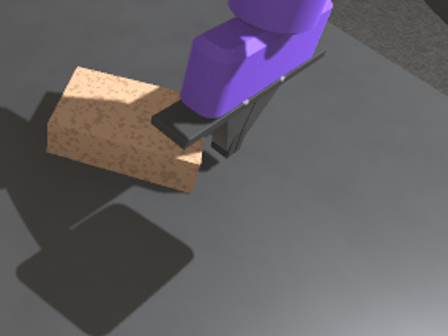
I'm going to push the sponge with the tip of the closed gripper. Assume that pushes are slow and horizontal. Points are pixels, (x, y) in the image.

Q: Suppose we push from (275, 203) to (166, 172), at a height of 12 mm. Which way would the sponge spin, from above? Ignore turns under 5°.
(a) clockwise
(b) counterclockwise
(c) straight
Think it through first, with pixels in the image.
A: In the image, it goes mostly left.
The center of mass is at (129, 125).
The push's line passes below the center of mass.
Pushing left, below the center of mass, turns it clockwise.
Answer: a
